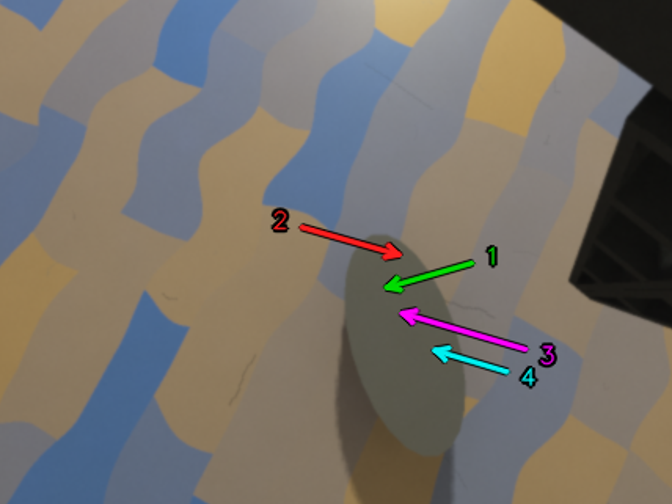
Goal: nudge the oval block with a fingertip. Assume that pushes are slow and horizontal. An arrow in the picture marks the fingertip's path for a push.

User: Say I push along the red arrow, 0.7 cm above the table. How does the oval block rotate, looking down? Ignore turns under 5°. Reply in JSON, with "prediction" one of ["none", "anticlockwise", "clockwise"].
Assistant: {"prediction": "clockwise"}
